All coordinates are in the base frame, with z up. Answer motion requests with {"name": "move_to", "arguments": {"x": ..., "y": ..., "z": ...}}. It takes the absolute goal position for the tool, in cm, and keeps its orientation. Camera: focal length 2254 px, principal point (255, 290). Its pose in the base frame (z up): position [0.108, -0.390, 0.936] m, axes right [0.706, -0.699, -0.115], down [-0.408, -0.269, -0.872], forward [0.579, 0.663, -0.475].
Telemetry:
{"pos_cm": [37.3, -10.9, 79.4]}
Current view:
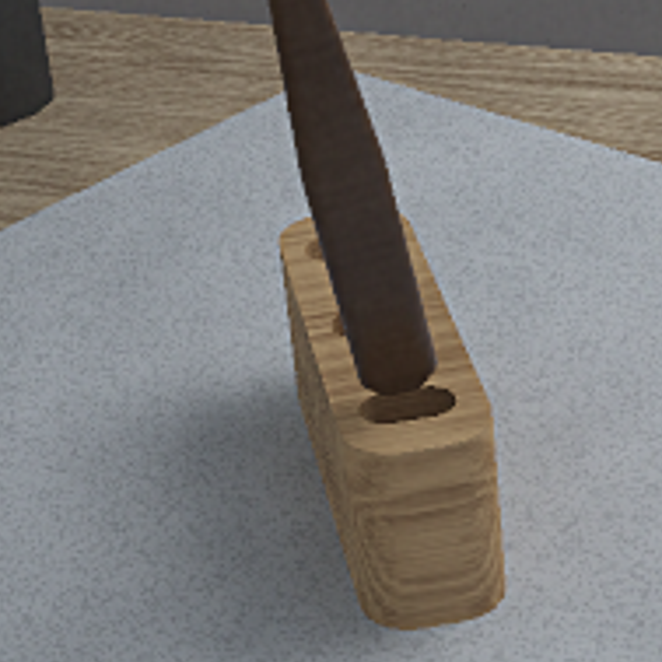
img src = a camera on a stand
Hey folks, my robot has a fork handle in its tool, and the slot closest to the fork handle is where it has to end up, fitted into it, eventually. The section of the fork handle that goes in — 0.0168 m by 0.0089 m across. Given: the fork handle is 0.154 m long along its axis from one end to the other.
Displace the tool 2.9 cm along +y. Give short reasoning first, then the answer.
Now at [37.3, -10.9, 79.4]
Move by [0.0, 2.9, 0.0]
x: 37.3 + 0.0 = 37.3
y: -10.9 + 2.9 = -8.0
z: 79.4 + 0.0 = 79.4
Answer: {"name": "move_to", "arguments": {"x": 37.3, "y": -8.0, "z": 79.4}}
